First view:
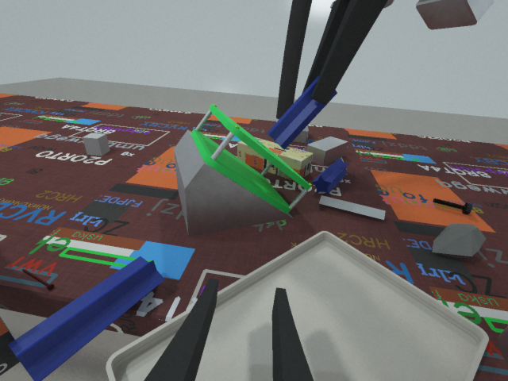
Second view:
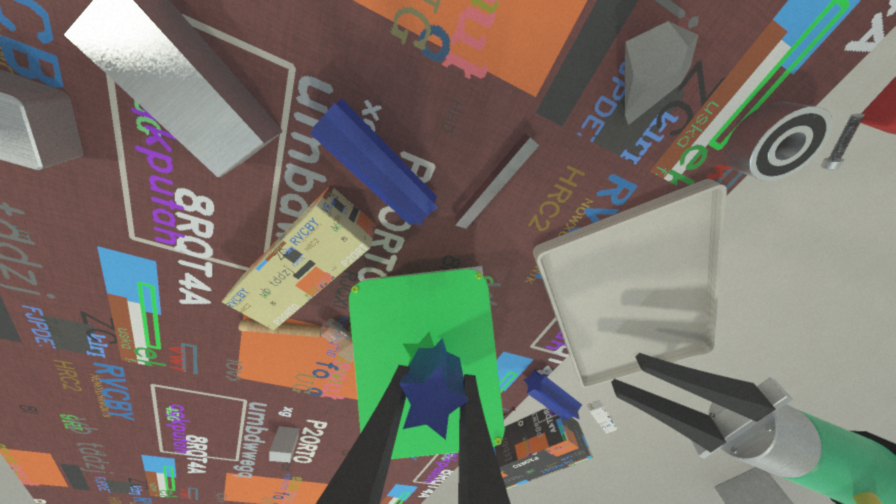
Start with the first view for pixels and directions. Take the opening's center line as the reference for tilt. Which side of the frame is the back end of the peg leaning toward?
Right
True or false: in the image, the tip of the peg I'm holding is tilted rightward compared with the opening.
False
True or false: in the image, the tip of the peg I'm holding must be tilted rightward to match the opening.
True
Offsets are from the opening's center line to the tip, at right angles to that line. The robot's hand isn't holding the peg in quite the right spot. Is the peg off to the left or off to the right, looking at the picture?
It's off to the right.
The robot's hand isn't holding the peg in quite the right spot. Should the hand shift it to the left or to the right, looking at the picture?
It should shift it to the left.
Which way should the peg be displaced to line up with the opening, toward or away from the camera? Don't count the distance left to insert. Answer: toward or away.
away
